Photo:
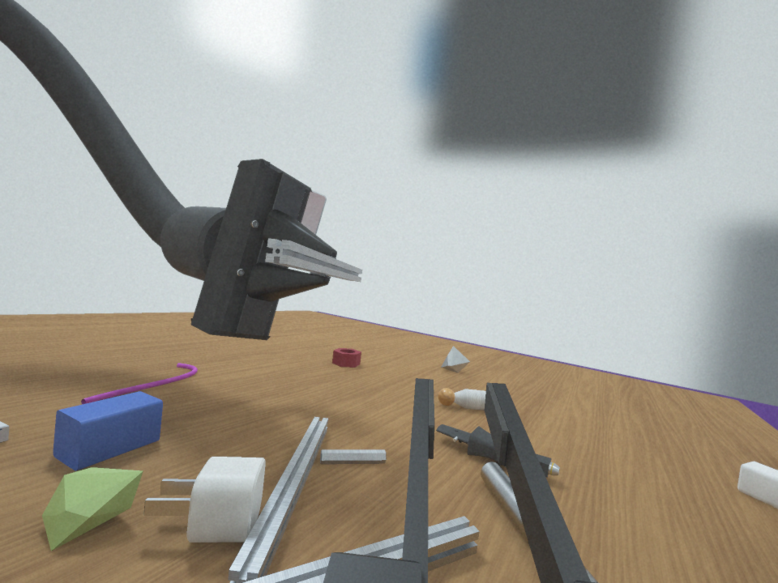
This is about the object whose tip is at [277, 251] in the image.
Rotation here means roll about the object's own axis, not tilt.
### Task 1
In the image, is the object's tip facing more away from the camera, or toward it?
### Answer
Toward
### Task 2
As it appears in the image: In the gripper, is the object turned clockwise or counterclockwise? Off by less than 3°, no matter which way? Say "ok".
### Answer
Counterclockwise
